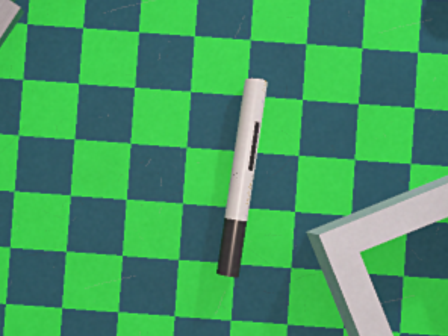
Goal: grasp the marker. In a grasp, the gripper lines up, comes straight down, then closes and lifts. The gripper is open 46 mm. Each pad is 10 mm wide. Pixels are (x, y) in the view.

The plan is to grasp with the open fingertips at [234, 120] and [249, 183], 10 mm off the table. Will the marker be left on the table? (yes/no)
yes
